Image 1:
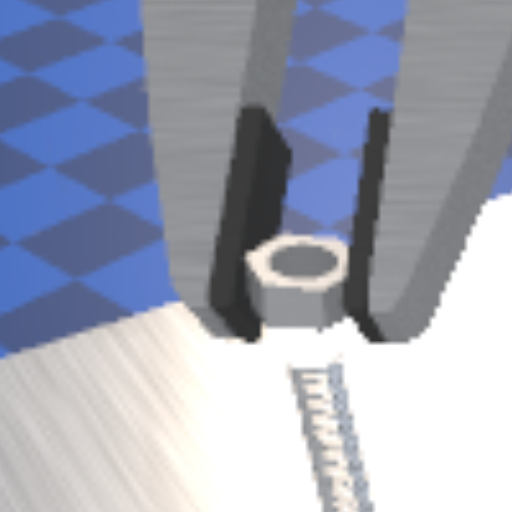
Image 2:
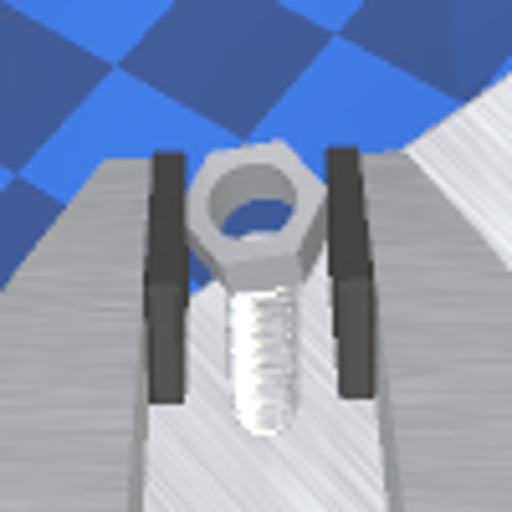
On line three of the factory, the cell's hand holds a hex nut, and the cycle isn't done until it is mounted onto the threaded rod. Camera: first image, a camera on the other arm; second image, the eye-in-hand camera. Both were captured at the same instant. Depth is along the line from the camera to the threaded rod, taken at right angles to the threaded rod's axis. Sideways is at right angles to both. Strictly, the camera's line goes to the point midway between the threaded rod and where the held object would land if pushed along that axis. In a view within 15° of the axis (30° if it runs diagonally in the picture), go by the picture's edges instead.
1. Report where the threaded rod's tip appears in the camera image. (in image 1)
(313, 353)
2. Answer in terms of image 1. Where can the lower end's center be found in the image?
(305, 305)
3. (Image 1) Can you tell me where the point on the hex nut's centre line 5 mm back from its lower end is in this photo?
(303, 262)
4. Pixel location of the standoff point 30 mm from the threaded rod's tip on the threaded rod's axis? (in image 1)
(250, 82)
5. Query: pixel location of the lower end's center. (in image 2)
(262, 236)
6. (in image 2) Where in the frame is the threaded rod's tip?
(262, 262)
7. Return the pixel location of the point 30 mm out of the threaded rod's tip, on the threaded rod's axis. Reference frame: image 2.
(256, 23)
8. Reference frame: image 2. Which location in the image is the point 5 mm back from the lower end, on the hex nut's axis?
(252, 202)
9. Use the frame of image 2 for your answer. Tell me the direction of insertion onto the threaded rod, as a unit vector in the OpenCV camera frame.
[0.02, 0.58, 0.82]
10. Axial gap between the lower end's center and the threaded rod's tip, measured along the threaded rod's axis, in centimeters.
0.52 cm
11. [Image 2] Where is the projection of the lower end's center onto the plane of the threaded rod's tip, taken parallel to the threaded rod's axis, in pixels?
(263, 273)
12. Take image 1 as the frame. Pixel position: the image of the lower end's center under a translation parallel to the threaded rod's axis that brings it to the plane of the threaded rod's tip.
(315, 348)
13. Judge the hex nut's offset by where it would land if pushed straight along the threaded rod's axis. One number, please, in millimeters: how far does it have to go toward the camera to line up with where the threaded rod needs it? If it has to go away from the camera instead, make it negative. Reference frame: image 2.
-0.9 mm
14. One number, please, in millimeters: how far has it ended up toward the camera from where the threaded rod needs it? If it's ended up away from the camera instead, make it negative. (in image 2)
+0.9 mm
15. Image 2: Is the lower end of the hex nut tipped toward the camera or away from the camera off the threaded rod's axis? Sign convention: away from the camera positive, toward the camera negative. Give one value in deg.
+2
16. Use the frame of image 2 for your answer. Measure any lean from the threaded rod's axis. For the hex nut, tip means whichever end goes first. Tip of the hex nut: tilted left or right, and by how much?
Right by 8°
